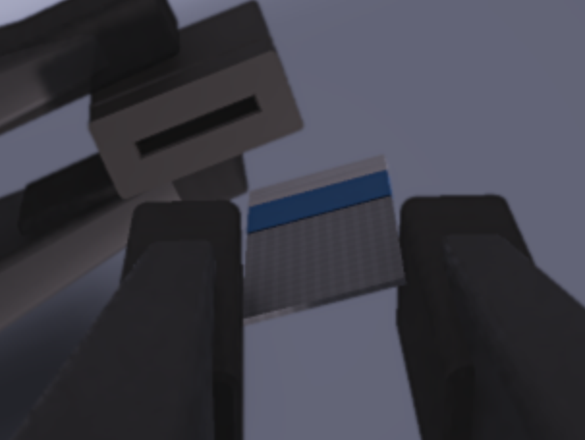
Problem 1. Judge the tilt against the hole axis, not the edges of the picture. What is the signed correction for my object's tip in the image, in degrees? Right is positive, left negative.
-7°

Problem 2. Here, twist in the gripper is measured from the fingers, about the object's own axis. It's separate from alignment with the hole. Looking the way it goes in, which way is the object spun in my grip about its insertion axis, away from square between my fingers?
Counterclockwise

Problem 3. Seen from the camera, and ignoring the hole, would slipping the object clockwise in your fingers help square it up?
Yes

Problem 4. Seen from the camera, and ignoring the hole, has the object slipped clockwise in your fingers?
No

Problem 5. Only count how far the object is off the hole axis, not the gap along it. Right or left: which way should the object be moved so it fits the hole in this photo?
left

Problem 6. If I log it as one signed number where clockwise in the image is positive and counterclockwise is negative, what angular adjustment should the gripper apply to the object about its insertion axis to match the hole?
-3°
